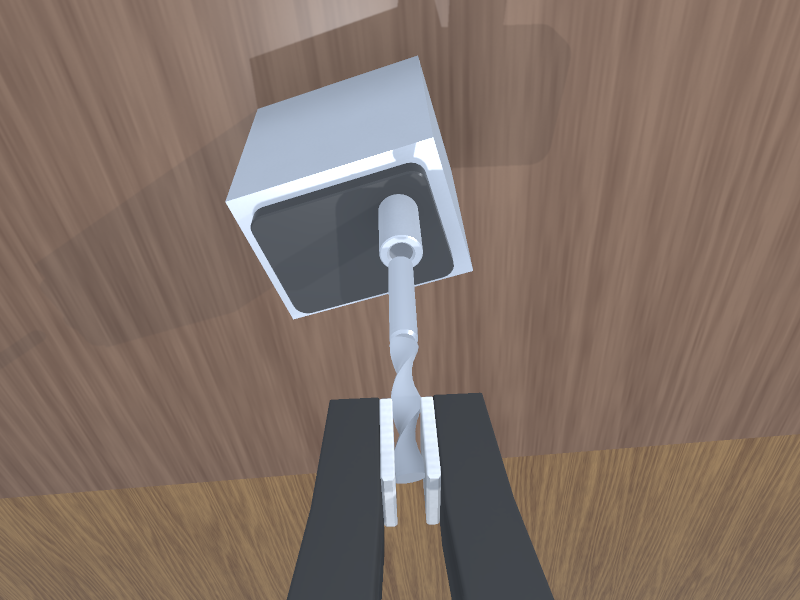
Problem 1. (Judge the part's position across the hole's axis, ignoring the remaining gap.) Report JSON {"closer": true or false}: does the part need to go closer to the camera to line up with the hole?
{"closer": false}
